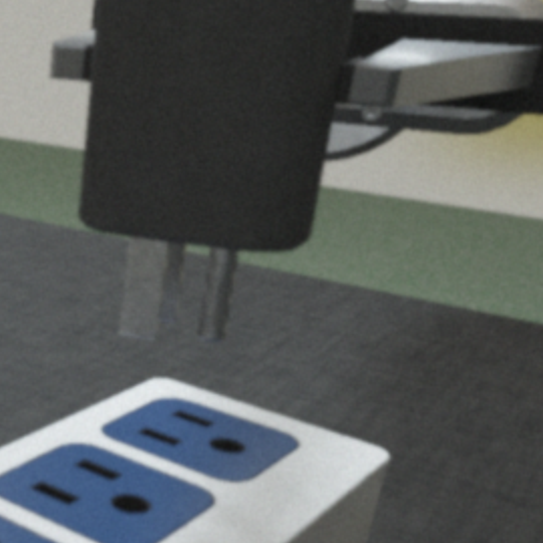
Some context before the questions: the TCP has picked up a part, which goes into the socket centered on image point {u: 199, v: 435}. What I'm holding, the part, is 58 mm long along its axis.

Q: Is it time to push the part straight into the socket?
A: No. Turn the part 15° clockwise, as seen from its rear end. Shift the part 0.70 cm right and 1.25 cm away from the camera. Then push it straight in.
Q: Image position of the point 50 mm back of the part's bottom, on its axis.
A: (221, 16)
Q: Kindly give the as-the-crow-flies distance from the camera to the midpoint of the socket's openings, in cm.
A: 18.9 cm
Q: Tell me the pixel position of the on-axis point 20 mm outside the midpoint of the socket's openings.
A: (216, 337)
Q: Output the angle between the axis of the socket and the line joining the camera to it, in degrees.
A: 67°
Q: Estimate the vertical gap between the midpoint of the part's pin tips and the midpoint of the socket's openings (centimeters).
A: 2.39 cm
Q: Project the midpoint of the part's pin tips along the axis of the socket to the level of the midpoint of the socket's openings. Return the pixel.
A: (157, 456)
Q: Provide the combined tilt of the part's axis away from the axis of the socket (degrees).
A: 2°
